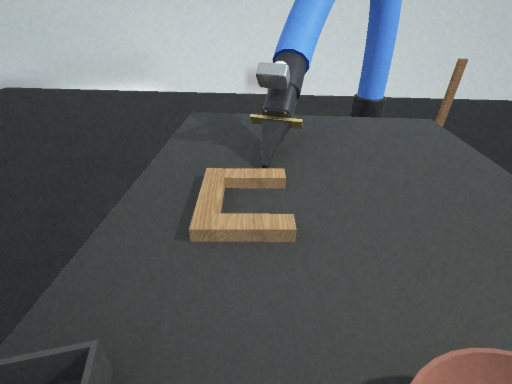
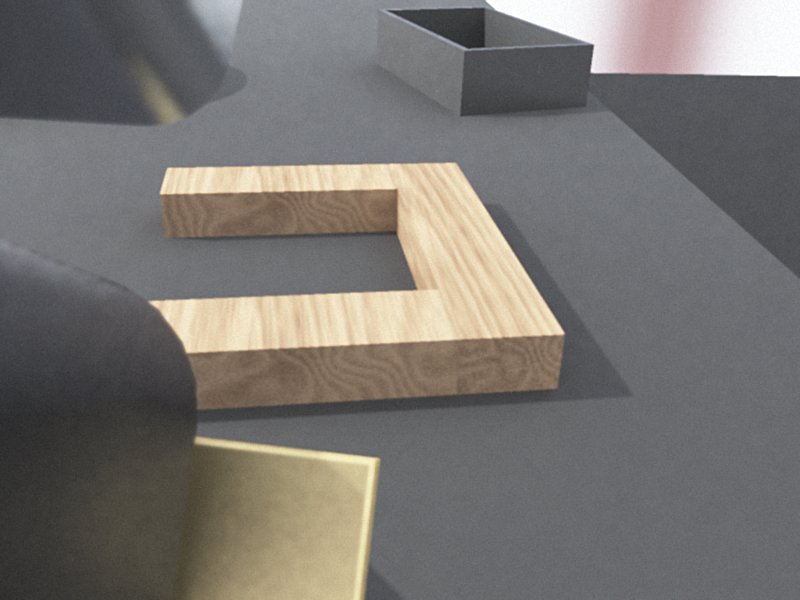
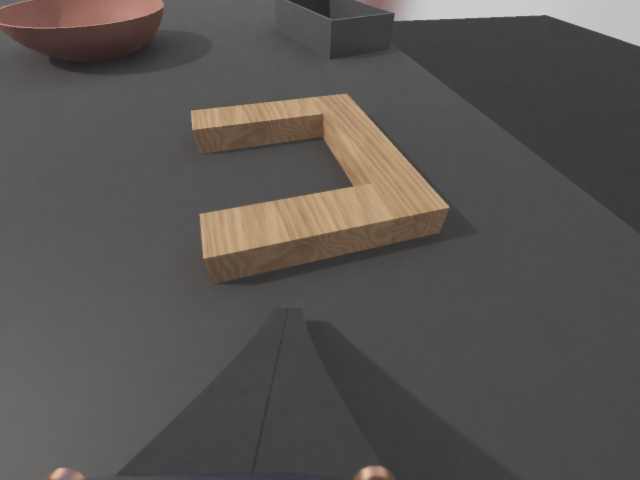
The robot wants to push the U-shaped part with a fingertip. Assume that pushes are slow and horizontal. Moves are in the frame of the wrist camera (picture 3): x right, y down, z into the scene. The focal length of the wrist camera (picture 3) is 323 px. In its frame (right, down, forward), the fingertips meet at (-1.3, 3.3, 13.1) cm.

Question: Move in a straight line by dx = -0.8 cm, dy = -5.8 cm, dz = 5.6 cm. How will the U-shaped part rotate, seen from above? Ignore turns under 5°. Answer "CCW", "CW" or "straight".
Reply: CW

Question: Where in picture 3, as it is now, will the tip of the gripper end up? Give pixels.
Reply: (283, 195)

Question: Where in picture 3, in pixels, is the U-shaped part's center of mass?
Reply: (316, 160)
